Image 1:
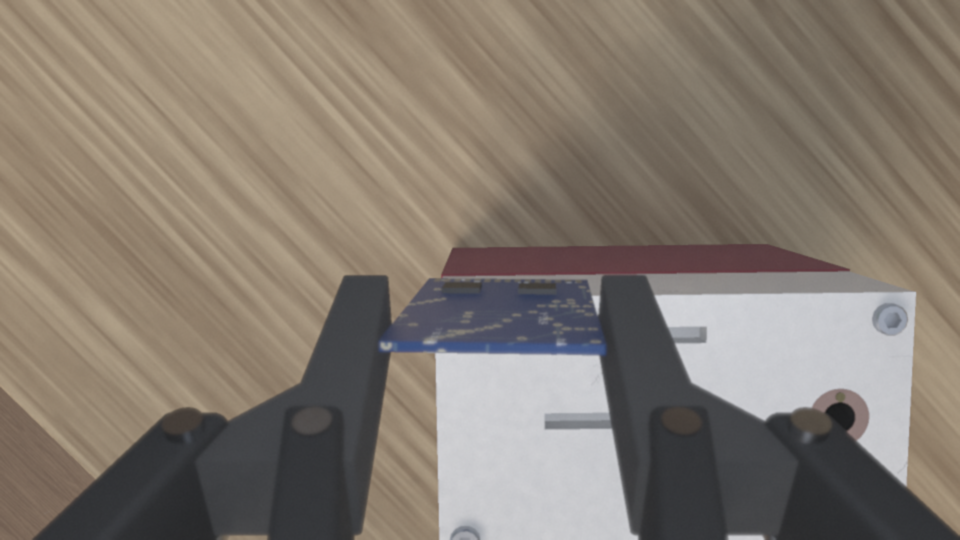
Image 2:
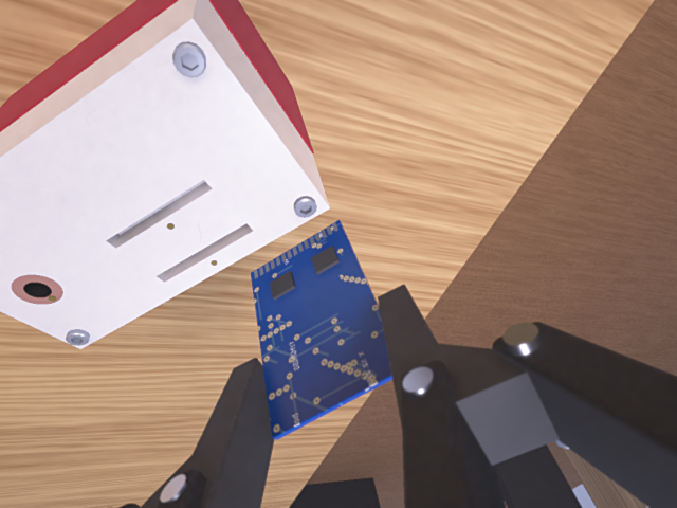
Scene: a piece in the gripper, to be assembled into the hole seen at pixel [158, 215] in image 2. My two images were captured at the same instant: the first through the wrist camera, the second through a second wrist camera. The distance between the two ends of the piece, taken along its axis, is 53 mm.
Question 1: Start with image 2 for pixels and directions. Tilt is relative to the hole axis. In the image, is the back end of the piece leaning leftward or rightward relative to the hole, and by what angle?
Rightward, 2°
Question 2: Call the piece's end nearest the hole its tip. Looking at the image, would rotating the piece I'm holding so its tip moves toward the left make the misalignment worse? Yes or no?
Yes
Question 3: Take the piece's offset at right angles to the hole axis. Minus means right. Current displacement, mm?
-38 mm
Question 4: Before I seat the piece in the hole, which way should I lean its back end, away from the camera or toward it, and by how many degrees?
Away from the camera, by 4 degrees.
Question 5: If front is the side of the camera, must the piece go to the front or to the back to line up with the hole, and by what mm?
To the front, 9 mm.
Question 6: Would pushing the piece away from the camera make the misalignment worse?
Yes
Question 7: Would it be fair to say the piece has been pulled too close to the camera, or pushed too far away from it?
pushed
